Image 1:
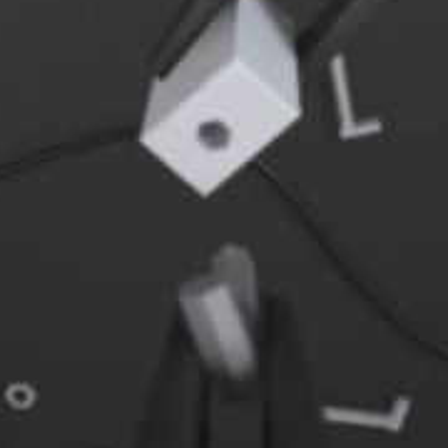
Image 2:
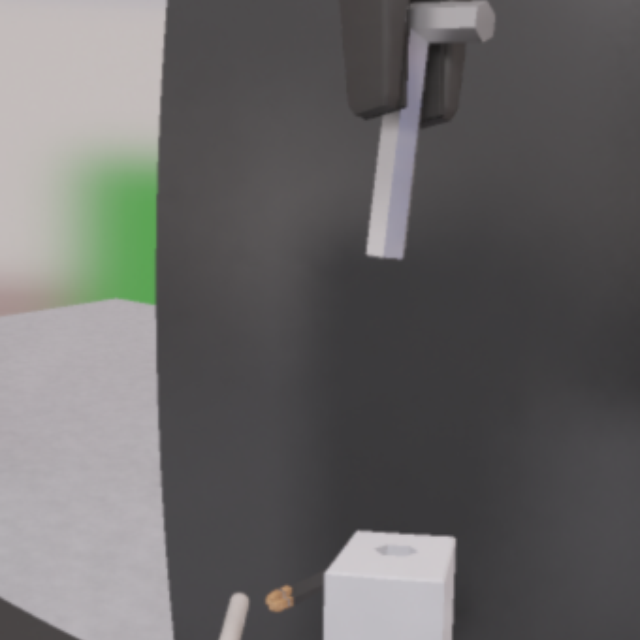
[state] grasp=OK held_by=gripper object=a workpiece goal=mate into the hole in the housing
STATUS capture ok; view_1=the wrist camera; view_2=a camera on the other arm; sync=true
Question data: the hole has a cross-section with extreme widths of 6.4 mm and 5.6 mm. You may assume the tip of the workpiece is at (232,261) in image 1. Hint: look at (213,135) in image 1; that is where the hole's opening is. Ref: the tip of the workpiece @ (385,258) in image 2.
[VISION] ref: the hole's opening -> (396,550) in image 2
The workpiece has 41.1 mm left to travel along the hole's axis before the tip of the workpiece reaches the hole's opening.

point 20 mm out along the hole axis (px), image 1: (208,191)
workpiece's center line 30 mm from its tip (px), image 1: (236,363)
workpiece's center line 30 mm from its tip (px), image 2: (411,40)
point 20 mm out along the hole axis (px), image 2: (400,411)
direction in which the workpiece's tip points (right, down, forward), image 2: [-0.12, 0.99, -0.03]
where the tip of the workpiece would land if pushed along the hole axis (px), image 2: (375,555)
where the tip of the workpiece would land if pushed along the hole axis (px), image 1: (237,133)

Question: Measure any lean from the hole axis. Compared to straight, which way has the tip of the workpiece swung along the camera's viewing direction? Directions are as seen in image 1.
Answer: Away from the camera

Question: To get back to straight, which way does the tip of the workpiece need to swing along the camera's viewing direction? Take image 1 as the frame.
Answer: Toward the camera

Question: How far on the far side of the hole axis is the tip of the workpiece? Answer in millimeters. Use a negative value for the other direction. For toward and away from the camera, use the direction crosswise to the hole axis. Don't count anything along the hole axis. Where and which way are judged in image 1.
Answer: -1

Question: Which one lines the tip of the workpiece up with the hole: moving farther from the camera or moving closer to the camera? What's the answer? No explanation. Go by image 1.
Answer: farther

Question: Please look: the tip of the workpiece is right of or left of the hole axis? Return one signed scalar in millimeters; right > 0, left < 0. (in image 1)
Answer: 4

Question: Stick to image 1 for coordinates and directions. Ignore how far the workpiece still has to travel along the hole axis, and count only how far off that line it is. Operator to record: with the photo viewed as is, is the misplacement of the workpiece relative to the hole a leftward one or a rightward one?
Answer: Rightward

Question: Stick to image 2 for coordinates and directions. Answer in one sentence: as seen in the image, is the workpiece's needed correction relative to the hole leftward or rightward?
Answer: Its needed correction is rightward.

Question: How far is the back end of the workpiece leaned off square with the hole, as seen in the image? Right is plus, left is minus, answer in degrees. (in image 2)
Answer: 4°
